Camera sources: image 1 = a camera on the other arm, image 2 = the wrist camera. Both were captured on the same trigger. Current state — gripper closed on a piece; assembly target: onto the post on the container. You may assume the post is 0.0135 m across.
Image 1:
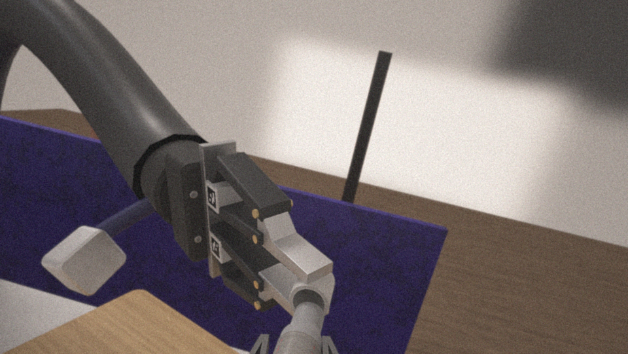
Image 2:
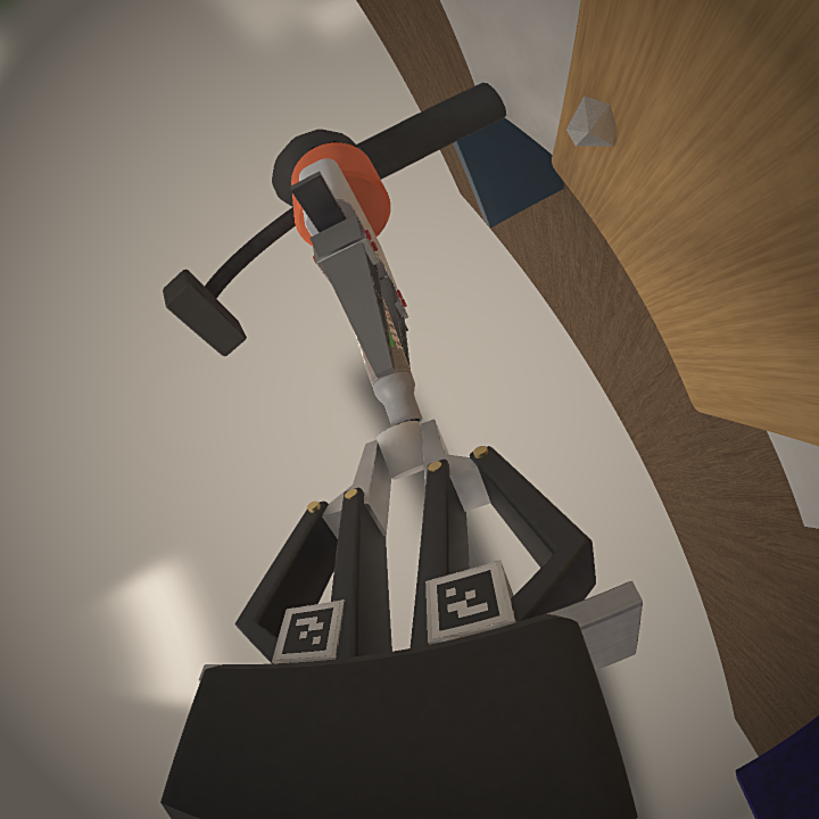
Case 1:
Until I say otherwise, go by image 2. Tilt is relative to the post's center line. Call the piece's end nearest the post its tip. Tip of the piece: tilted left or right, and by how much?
Left by 2°
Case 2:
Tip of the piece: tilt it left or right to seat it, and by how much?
Right by 2°
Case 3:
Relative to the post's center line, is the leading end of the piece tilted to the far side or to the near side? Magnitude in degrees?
0°
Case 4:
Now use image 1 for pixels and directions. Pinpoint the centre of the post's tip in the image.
(309, 313)
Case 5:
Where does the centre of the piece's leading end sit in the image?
(308, 303)
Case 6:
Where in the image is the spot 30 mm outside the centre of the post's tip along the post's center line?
(321, 274)
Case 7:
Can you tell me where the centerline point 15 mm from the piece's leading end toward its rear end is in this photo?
(315, 284)
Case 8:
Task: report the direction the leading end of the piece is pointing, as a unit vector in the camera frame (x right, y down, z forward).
[-0.20, 0.28, -0.94]
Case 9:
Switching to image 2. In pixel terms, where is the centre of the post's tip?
(407, 424)
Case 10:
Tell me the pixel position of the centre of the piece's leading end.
(397, 430)
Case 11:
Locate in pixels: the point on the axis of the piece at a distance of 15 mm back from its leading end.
(410, 463)
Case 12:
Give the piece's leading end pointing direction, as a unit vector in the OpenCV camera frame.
[-0.36, -0.89, 0.27]
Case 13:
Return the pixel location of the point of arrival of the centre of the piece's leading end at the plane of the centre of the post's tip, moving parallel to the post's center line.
(396, 427)
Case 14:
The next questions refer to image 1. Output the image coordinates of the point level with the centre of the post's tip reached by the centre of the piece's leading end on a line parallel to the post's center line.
(308, 304)
